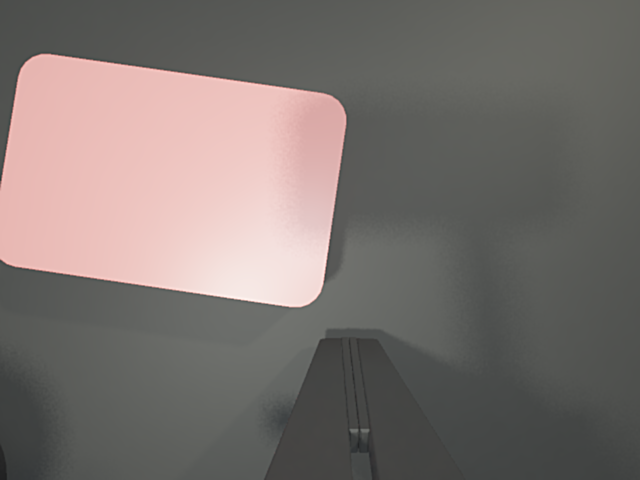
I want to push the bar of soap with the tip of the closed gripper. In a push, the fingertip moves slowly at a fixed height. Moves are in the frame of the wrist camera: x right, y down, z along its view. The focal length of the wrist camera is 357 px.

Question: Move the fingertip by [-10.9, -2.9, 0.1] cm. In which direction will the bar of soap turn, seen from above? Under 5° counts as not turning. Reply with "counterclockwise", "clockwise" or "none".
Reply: none

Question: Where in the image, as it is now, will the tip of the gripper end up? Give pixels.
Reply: [20, 258]
